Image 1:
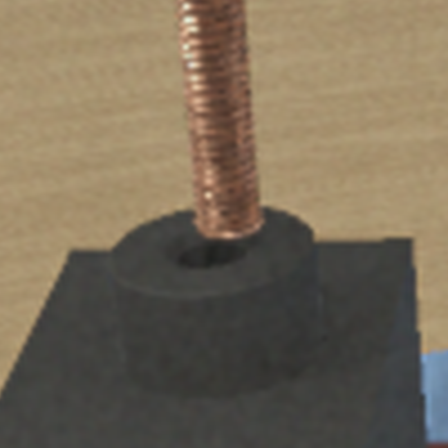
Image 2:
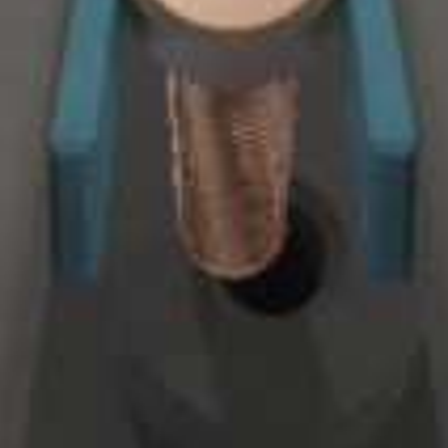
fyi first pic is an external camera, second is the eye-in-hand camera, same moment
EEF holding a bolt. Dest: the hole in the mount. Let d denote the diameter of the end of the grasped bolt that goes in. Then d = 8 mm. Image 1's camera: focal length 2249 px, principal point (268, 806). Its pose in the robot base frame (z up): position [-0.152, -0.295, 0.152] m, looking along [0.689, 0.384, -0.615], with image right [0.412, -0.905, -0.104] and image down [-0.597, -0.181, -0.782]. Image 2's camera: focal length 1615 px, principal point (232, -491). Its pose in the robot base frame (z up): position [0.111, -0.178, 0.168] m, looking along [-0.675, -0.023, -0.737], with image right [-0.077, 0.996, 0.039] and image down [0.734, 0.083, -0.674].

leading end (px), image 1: (229, 225)
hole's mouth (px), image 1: (210, 246)
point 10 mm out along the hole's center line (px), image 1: (199, 166)
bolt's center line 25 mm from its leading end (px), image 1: (211, 13)
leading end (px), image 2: (232, 223)
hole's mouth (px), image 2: (272, 250)
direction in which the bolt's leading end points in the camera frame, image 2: [0.00, 0.68, 0.74]
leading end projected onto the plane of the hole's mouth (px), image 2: (230, 238)
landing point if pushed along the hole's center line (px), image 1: (232, 251)
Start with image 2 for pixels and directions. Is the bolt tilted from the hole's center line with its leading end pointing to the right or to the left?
right
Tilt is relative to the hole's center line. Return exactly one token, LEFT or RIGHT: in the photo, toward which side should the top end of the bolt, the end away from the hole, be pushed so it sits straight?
RIGHT
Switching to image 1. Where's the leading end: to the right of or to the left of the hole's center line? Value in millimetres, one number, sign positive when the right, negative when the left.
2.6
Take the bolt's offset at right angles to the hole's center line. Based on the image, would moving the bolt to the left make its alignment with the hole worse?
No
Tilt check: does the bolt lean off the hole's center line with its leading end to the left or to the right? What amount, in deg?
left, 2°
